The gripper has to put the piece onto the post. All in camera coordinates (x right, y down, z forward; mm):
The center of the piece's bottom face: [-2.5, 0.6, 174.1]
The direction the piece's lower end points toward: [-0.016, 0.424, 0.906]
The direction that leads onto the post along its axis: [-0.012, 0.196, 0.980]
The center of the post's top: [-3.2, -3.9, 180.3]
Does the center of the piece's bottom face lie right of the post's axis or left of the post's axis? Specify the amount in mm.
0.7 mm right
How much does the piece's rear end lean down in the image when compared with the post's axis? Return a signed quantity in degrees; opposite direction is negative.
-14
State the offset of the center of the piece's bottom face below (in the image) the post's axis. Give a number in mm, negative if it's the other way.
+5.6
